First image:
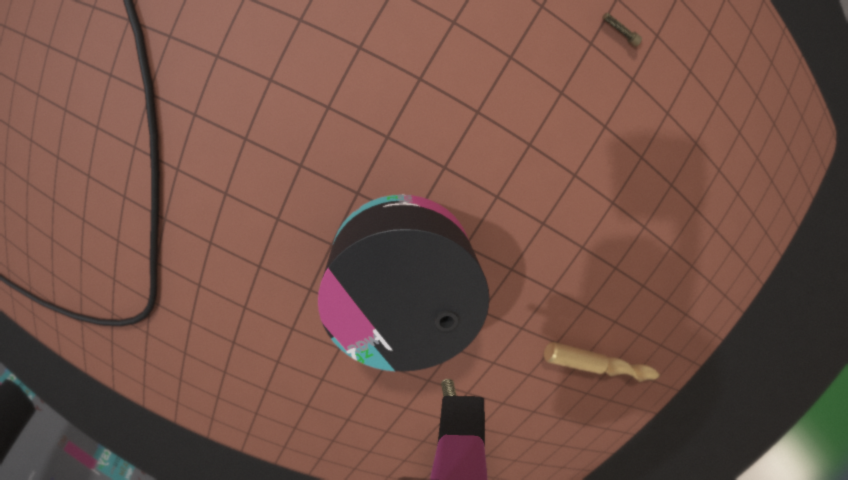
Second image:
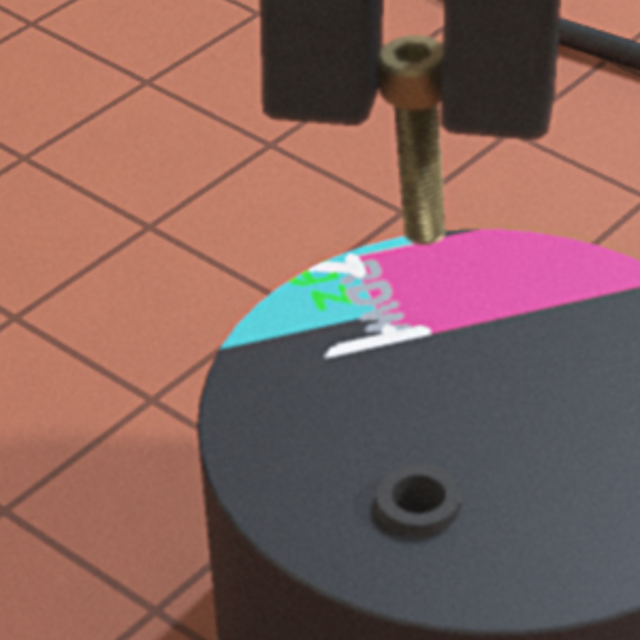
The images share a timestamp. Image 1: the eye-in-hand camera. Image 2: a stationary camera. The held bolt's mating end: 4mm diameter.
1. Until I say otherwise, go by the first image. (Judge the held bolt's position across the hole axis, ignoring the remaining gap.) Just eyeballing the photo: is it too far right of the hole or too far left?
It's too far left.
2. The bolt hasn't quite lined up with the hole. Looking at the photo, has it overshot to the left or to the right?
It has overshot to the left.
